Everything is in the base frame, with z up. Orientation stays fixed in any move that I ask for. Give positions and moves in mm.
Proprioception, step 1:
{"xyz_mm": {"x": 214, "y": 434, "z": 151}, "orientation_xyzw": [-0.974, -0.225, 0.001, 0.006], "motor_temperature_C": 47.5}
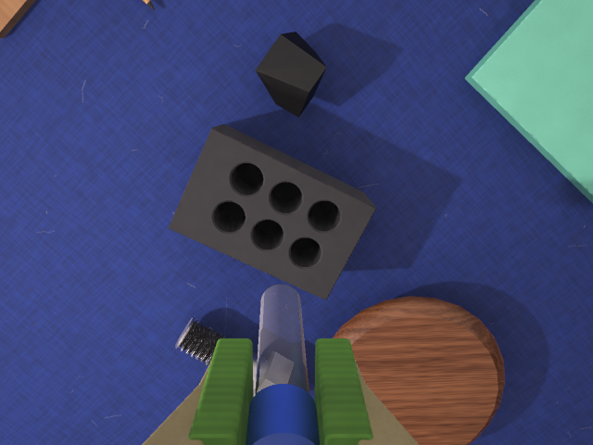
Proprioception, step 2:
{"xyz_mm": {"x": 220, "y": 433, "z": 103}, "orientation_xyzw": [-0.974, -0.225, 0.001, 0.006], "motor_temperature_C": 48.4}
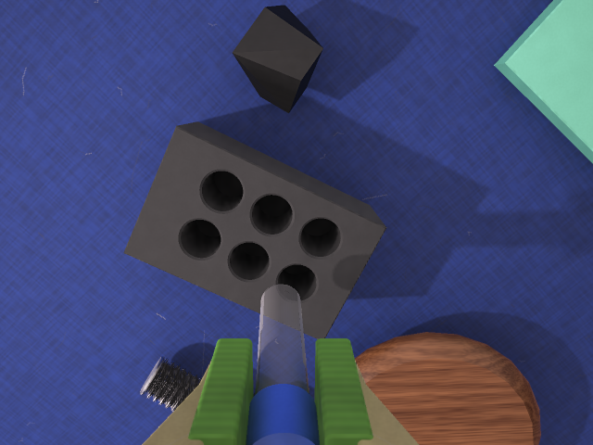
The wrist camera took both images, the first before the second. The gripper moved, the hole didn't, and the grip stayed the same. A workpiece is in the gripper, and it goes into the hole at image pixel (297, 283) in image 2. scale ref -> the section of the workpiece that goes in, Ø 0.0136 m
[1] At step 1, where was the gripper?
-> {"x": 214, "y": 434, "z": 151}
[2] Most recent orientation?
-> [-0.974, -0.225, 0.001, 0.006]
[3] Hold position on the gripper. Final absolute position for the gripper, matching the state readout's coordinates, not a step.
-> {"x": 220, "y": 433, "z": 103}
